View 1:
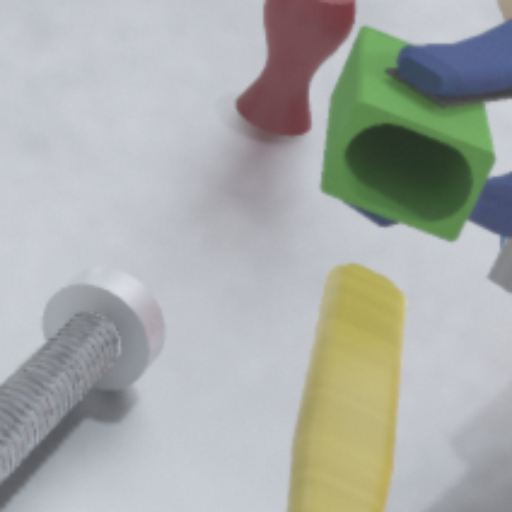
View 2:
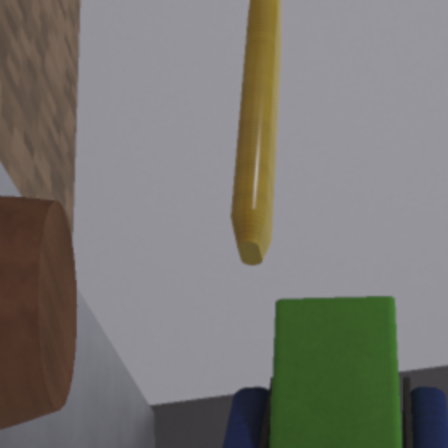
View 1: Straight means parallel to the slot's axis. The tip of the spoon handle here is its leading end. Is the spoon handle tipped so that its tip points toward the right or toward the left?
Its tip points toward the right.

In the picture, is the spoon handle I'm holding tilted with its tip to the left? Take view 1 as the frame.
No

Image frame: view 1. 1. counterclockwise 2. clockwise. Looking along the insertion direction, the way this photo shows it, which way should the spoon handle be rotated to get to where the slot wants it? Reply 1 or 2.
1

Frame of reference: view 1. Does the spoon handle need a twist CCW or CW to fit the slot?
It needs a 3° twist CCW.

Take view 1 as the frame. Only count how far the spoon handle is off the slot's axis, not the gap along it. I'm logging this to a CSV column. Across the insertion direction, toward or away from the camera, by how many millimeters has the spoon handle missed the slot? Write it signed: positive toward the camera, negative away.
-10.9

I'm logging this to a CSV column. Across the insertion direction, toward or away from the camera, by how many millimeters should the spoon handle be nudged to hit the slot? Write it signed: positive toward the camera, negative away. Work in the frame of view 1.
10.9

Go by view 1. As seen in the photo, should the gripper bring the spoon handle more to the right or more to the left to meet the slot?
It should bring it more to the right.

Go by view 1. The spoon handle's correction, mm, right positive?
5.7 mm

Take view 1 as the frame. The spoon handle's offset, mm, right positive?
-5.7 mm
